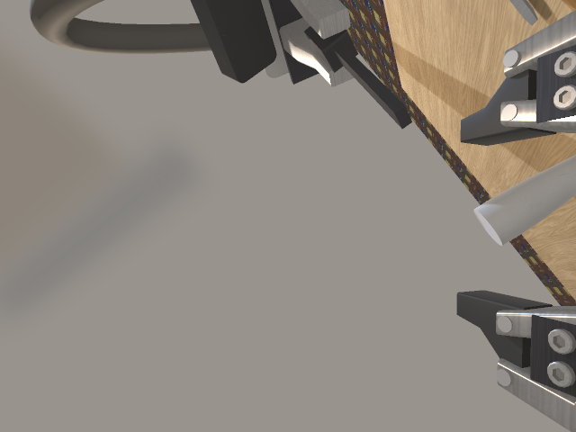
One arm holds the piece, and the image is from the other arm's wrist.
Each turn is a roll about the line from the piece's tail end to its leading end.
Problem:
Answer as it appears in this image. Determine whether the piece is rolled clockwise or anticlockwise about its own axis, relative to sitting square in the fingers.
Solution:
anticlockwise
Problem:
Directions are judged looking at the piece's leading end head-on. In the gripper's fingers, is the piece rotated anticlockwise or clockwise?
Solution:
anticlockwise
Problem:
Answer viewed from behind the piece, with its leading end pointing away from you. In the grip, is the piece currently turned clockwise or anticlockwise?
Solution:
clockwise
